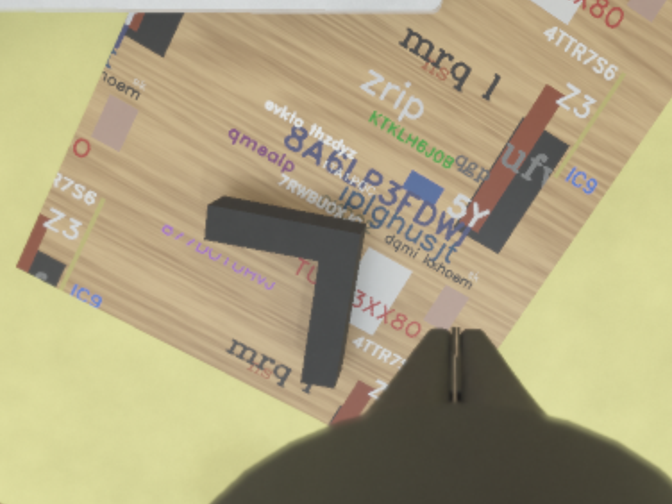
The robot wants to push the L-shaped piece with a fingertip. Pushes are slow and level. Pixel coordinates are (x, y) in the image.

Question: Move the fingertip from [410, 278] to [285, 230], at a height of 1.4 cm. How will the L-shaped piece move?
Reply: It slides, and turns counterclockwise by about 35° (seen from above).
